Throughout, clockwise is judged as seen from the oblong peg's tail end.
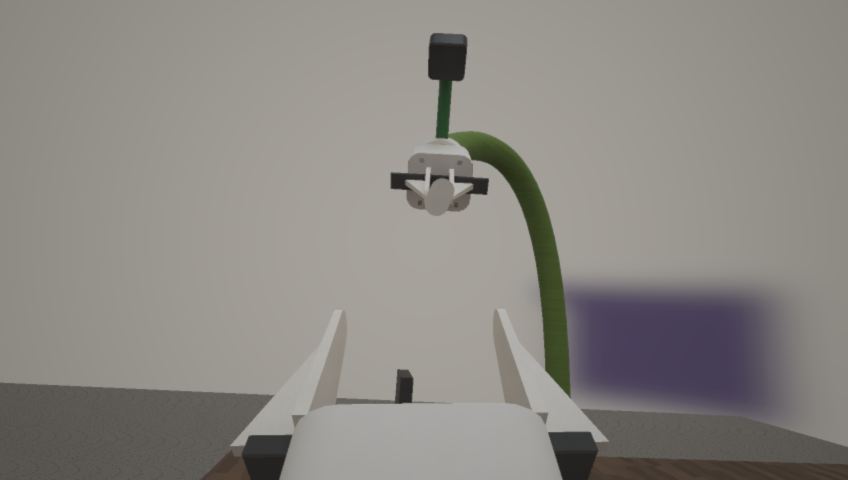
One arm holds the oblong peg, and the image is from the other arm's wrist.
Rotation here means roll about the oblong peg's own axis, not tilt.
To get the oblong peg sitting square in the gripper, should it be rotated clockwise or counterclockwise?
Clockwise
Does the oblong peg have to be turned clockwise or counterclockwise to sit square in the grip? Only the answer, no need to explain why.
Clockwise
